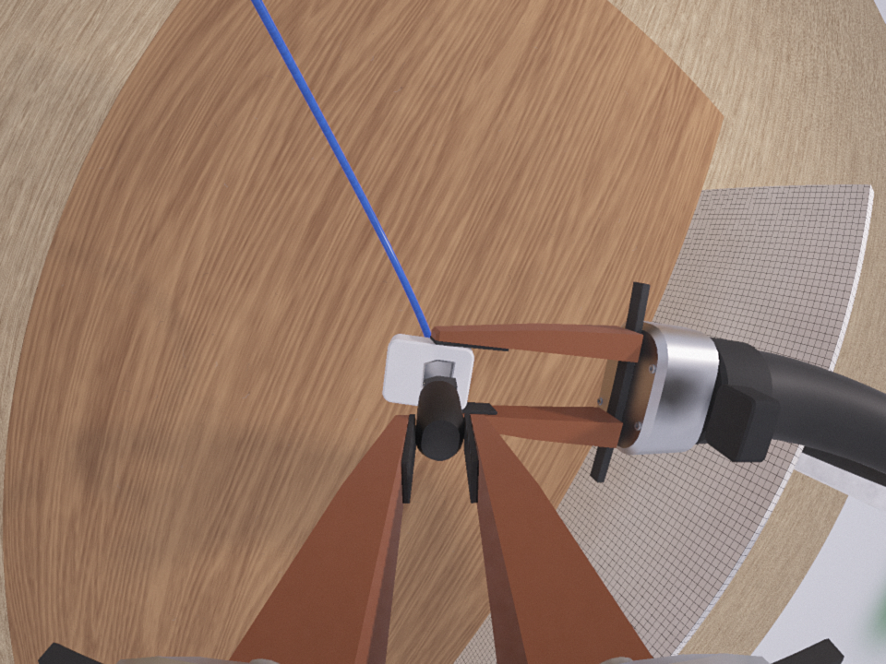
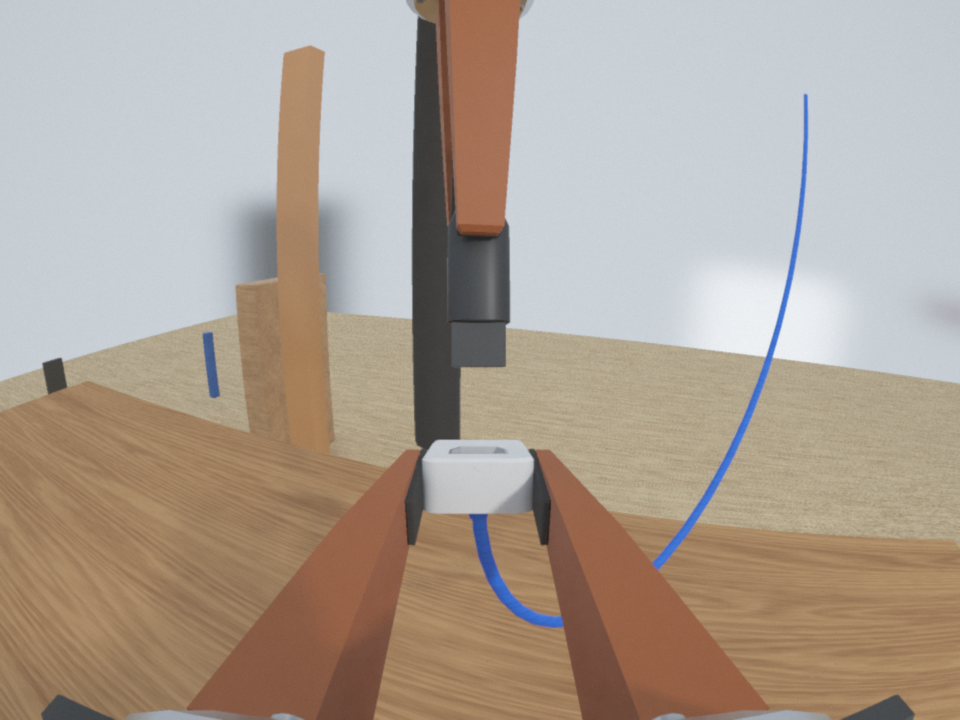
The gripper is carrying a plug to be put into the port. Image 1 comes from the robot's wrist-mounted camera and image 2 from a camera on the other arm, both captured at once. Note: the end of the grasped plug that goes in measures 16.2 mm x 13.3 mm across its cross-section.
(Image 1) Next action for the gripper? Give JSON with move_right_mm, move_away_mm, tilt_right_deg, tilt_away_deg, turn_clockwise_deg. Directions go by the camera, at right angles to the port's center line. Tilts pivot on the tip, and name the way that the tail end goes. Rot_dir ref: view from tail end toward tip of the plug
{"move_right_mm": 0.0, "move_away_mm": 0.1, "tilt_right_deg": -1, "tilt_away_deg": 0, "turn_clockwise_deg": 0}
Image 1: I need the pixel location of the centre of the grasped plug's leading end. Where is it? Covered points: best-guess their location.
(437, 393)
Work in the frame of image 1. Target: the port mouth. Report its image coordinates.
(437, 377)
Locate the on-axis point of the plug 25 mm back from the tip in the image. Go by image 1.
(438, 413)
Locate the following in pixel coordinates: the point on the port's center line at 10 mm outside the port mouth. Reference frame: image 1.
(437, 383)
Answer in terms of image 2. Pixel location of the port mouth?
(478, 450)
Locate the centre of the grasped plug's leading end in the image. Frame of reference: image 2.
(478, 367)
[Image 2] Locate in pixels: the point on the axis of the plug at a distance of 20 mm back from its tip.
(478, 303)
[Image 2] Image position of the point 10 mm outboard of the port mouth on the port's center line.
(478, 418)
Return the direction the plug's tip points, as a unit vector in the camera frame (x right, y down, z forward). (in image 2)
[0.00, 1.00, -0.02]
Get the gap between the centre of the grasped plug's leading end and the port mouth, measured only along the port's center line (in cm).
2.60 cm
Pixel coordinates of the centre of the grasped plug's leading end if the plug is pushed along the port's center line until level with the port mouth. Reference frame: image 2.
(478, 450)
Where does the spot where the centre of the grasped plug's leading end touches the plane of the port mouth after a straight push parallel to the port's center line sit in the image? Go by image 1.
(437, 377)
